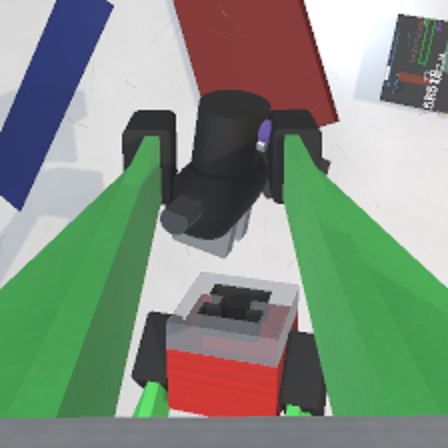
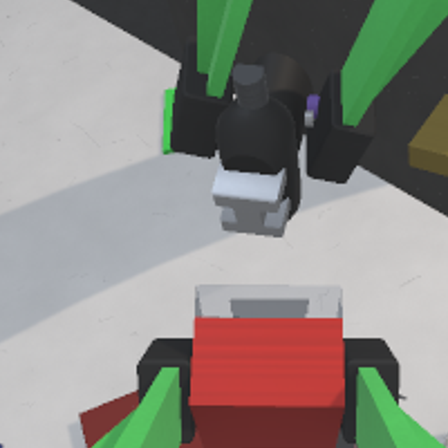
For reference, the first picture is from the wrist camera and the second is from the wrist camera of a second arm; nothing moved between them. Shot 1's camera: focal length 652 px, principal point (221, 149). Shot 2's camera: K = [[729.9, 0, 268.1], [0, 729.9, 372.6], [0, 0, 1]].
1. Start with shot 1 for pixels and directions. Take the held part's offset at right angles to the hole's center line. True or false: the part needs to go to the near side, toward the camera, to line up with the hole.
False
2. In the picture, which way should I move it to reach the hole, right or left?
right
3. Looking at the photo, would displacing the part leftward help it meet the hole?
No
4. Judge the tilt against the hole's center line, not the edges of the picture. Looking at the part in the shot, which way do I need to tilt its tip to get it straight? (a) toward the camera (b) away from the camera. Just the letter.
a
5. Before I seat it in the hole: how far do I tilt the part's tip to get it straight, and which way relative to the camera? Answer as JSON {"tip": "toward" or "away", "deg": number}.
{"tip": "toward", "deg": 5.4}
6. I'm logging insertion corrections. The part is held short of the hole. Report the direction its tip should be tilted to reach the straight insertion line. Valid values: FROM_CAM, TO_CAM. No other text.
TO_CAM
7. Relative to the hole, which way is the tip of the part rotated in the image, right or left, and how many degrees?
Left, 10.3 degrees
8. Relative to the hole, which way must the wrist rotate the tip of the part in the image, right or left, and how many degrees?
Right, 10.3 degrees
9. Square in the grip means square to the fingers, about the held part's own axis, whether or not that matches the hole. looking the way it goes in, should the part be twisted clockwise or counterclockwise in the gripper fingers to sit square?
counterclockwise
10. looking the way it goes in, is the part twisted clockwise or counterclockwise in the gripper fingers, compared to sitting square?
clockwise
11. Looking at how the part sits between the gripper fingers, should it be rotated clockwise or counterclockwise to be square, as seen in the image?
Counterclockwise
